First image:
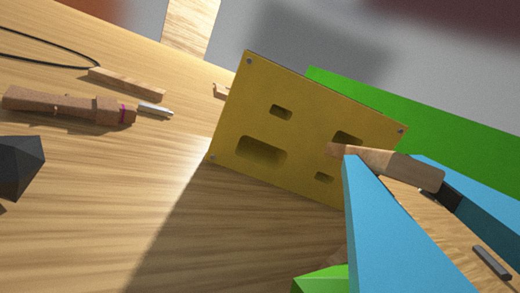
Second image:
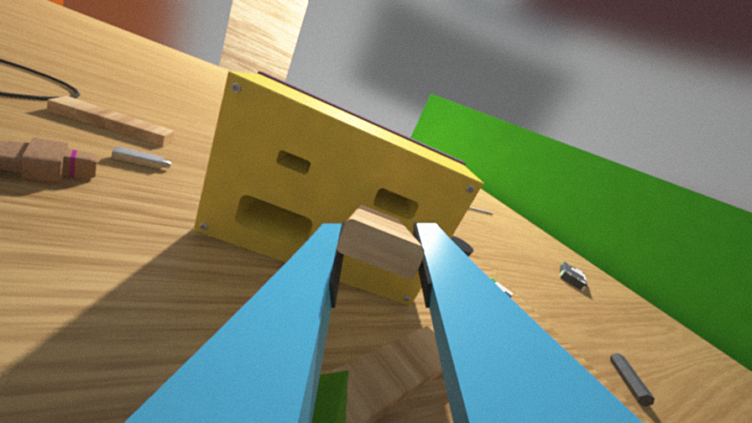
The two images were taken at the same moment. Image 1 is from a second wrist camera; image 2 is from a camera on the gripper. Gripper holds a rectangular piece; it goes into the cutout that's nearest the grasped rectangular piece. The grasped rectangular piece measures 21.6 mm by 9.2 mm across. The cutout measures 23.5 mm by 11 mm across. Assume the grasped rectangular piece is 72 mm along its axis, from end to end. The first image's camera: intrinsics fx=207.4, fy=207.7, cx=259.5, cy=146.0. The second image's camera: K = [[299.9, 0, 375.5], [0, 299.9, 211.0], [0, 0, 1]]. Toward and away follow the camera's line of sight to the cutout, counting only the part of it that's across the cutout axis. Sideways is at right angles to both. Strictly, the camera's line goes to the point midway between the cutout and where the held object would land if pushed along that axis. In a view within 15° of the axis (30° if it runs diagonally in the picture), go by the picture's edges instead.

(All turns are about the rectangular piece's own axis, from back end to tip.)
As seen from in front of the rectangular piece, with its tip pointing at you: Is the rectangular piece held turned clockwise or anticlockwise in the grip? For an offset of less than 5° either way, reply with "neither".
Anticlockwise
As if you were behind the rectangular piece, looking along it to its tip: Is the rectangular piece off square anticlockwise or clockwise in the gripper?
Clockwise
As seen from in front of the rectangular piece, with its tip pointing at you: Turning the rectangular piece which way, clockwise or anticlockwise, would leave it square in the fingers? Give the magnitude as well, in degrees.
Clockwise, 22°
